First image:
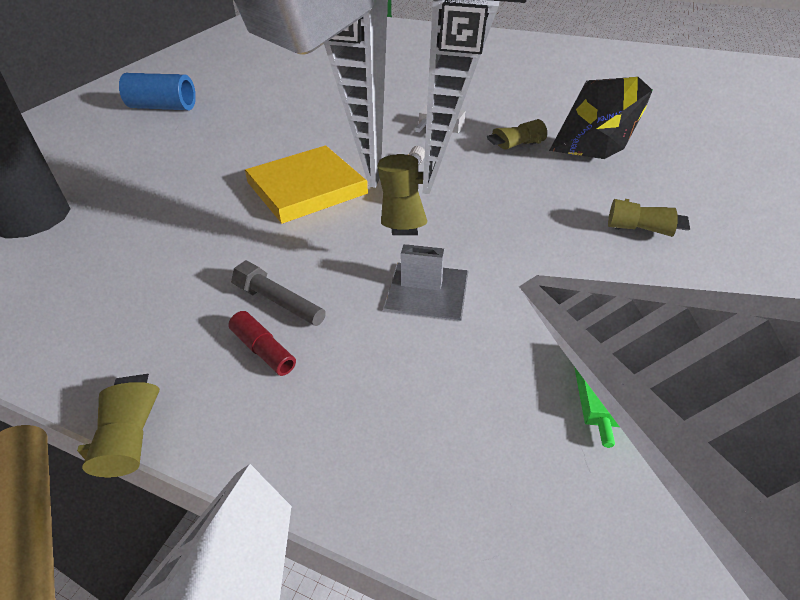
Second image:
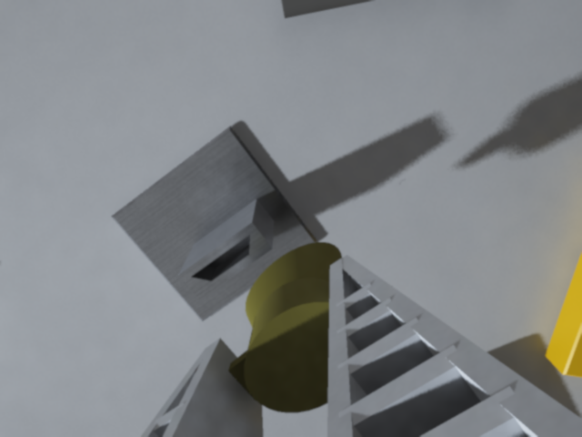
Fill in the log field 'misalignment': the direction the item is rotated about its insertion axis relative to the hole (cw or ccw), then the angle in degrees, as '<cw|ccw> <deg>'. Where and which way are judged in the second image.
ccw 3
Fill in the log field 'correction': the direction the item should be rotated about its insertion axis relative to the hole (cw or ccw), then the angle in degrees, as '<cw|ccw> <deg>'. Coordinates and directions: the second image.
cw 3
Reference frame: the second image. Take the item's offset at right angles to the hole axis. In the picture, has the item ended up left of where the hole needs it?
No
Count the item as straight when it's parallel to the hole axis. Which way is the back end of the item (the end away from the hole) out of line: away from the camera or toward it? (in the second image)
Toward it
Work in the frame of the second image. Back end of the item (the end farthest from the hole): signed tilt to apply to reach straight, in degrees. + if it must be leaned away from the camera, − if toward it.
5°
